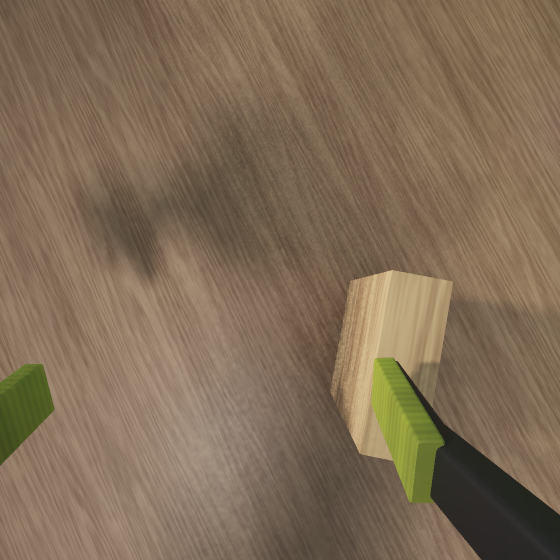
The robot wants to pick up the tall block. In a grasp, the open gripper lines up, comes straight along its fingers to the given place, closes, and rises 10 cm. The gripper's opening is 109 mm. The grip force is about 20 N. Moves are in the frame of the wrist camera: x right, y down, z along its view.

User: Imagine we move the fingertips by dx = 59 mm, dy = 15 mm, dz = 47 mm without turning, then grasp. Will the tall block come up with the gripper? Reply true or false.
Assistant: true

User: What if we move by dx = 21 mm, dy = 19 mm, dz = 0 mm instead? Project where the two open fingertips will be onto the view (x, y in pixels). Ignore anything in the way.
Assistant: (112, 445) and (436, 440)

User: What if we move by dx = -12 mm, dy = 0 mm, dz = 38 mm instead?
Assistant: (80, 360) and (323, 356)
